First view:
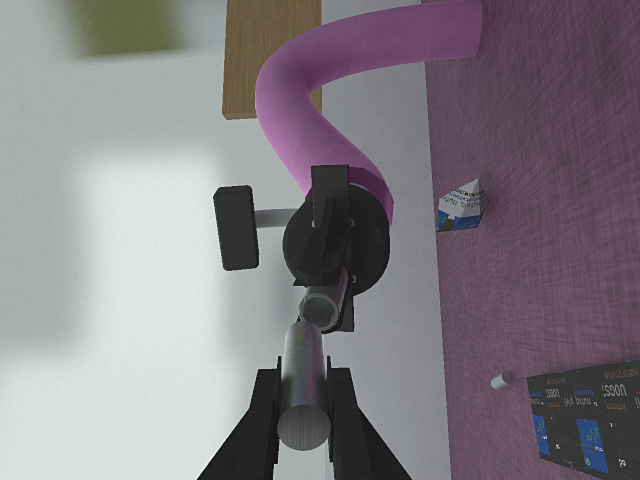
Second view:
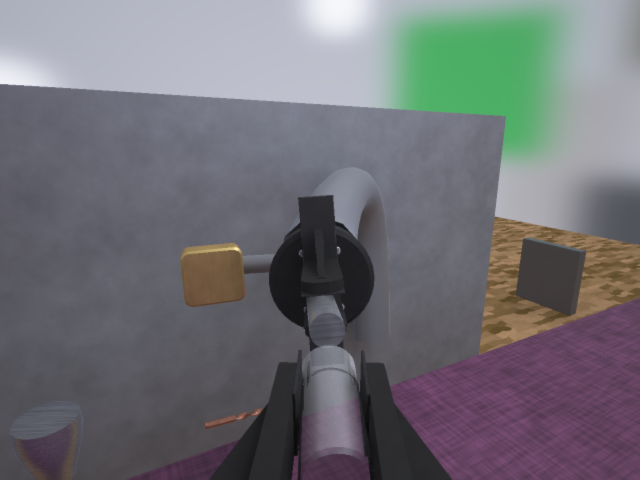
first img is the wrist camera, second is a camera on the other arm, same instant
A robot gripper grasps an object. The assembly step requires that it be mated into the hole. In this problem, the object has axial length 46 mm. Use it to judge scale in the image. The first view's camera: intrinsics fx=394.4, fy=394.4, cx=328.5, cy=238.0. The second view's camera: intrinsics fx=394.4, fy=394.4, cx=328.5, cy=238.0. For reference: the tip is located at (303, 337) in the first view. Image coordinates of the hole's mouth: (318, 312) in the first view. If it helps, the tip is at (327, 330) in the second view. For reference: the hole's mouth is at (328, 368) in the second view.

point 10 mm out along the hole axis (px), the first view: (314, 324)
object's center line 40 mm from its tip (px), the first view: (304, 410)
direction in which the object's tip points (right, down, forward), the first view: [-0.07, -0.23, 0.97]
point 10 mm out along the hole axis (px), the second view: (327, 350)
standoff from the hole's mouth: 19 mm
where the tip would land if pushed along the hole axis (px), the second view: (330, 361)
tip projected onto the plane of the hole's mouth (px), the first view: (313, 313)
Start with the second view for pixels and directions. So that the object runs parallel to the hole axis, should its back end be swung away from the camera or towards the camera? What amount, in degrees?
towards, 11.6°
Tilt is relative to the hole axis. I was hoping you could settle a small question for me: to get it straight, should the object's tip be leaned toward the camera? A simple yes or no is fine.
No
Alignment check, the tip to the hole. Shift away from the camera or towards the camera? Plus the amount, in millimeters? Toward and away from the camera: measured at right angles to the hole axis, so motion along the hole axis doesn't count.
away, 2 mm
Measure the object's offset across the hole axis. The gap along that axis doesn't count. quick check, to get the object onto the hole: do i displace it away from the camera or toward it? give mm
away from the camera, 2 mm
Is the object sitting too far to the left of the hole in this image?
No
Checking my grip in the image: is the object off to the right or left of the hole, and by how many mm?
Right, 1 mm
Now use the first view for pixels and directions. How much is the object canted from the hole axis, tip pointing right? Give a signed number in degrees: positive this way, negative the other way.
-10.1
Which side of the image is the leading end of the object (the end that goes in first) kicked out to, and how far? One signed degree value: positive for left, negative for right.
10.1°
